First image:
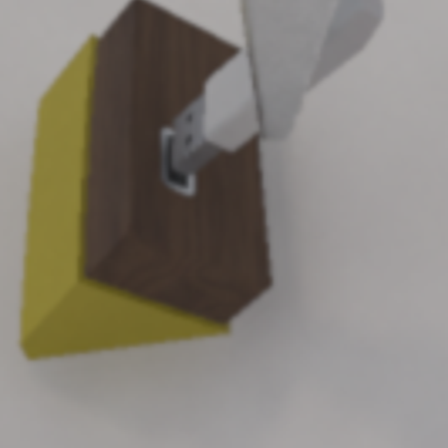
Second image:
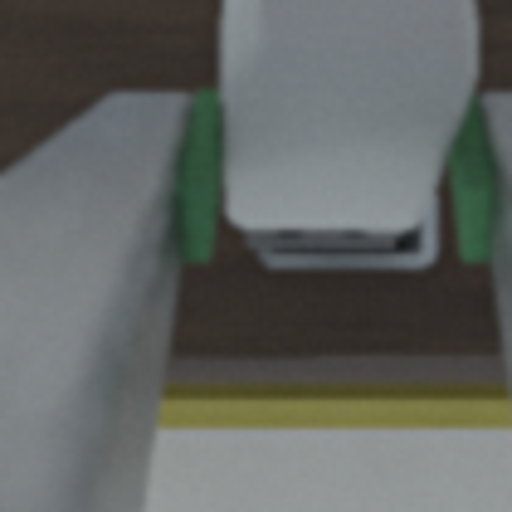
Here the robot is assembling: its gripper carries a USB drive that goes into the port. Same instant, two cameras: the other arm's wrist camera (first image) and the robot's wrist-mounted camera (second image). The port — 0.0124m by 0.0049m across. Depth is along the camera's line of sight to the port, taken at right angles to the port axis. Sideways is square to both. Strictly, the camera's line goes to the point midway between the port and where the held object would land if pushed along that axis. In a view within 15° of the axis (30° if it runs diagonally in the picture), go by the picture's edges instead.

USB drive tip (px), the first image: x=181, y=148
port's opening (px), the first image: x=177, y=161
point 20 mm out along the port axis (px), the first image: x=239, y=98
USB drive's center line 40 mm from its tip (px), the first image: x=320, y=32
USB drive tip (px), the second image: x=320, y=221
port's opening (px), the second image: x=346, y=224
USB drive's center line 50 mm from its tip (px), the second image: x=353, y=18
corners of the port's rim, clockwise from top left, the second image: x=271, y=196, x=421, y=194, x=422, y=253, x=271, y=254
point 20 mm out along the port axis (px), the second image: x=335, y=167
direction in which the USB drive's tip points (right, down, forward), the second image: [-0.05, 0.35, 0.94]
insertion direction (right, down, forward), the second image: [0.04, 0.32, 0.94]
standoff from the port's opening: 0.1 cm
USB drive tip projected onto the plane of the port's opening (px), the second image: x=320, y=225
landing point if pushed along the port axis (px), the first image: x=177, y=152

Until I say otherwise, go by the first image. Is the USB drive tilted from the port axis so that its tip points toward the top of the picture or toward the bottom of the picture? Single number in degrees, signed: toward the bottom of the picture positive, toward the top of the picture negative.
-4.0

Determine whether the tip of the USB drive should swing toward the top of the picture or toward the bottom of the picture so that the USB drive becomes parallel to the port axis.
down

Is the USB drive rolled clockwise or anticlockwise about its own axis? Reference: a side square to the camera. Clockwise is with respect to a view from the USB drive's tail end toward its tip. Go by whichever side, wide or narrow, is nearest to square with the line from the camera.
anticlockwise

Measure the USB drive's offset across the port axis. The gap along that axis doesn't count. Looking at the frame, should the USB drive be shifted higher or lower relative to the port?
Lower

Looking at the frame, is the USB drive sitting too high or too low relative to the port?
Too high

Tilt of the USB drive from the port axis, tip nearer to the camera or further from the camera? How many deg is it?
further, 3.6 degrees

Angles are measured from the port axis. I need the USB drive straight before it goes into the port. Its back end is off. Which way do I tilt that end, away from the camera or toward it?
Away from the camera.

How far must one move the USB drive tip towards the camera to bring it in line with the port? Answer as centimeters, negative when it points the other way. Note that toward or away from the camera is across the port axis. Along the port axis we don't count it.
+0.2
